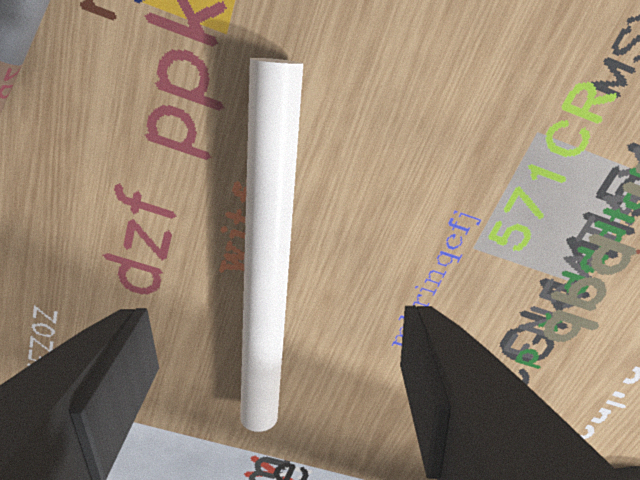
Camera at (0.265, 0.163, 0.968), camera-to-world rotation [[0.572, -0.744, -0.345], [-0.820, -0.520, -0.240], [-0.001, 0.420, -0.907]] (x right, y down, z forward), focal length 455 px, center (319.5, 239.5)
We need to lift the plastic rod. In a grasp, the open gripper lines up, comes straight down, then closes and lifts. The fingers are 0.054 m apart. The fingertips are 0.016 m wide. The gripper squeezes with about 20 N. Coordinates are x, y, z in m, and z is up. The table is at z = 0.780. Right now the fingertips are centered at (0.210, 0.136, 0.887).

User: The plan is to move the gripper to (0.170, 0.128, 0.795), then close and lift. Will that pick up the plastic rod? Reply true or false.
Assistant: false

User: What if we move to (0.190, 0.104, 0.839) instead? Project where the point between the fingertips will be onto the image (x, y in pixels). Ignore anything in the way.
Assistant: (335, 333)

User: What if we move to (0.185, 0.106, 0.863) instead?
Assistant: (323, 389)

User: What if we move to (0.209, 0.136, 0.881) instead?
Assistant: (278, 323)
